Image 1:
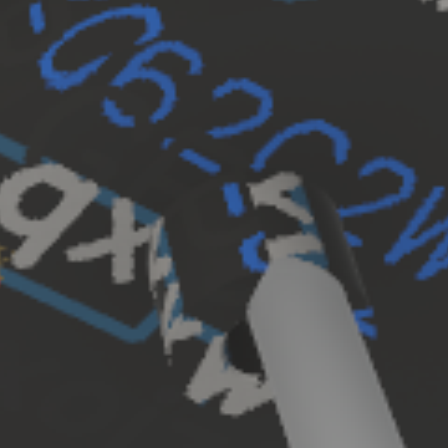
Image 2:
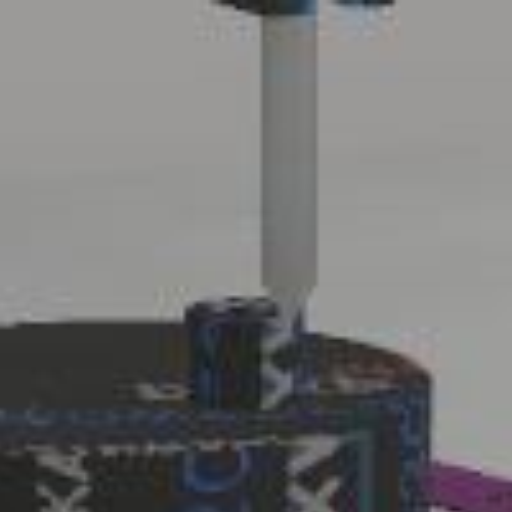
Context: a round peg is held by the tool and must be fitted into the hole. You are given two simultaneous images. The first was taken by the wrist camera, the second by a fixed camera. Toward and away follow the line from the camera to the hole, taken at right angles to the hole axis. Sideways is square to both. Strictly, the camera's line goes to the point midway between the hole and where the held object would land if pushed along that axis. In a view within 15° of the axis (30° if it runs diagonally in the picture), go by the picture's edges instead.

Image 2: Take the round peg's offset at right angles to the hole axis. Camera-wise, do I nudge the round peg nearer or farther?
farther
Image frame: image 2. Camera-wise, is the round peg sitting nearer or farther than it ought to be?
nearer
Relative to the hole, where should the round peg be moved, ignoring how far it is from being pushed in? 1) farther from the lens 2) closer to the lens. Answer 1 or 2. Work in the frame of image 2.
1
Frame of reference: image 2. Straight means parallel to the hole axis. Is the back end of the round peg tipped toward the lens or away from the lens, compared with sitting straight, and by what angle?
Toward the lens, 2°
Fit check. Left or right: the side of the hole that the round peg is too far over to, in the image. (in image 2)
Right
